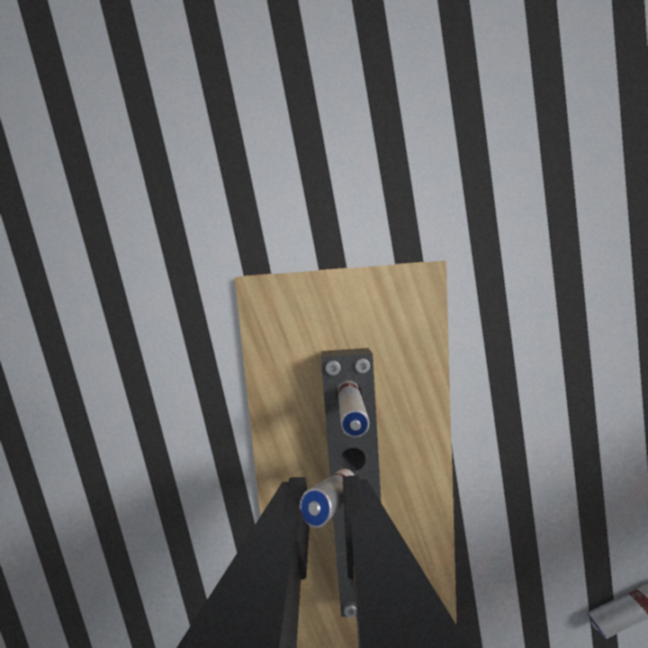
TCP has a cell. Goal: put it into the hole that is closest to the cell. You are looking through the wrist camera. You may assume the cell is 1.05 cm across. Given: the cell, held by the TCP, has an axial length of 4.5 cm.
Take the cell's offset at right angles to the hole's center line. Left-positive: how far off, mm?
5.0 mm

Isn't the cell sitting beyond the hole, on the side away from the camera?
Yes

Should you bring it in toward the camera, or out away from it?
In toward the camera

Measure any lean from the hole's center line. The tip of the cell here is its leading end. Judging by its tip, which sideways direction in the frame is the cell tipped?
Right

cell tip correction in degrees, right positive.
-12.7

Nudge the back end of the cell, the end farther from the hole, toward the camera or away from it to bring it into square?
Away from it

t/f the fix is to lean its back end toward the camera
false

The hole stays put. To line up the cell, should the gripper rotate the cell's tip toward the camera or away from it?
Rotate the tip 28.6° toward the camera.
